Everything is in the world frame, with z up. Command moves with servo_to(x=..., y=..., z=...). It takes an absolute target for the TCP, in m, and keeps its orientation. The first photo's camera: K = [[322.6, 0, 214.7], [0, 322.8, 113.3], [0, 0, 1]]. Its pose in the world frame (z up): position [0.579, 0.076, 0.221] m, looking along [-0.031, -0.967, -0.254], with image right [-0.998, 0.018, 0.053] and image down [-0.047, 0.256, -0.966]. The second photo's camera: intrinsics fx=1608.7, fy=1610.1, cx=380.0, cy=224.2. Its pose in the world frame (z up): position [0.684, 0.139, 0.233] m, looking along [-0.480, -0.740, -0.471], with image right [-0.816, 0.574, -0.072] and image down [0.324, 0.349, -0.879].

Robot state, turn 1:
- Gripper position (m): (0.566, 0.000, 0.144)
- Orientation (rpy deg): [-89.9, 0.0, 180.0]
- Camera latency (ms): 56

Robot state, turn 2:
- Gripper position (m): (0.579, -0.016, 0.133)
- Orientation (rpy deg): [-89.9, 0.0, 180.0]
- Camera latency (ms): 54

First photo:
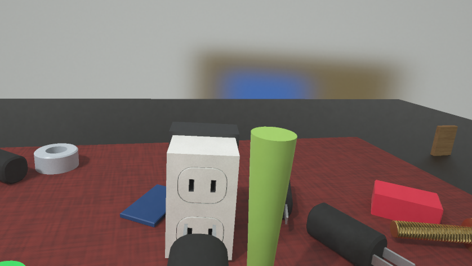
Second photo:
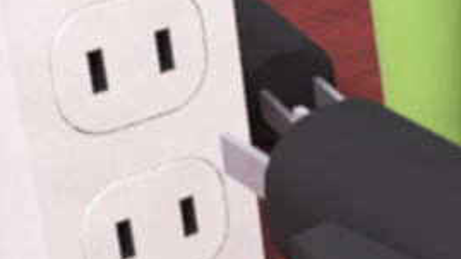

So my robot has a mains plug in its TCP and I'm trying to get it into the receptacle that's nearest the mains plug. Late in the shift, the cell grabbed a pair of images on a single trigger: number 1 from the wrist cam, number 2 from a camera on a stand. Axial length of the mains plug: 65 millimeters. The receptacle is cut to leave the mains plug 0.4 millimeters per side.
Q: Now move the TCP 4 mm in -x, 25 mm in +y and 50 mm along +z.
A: servo_to(x=0.575, y=0.009, z=0.183)
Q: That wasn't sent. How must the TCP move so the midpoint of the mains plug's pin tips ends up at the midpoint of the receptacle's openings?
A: servo_to(x=0.579, y=-0.059, z=0.133)
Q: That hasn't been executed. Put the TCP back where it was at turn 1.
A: servo_to(x=0.566, y=0.000, z=0.144)
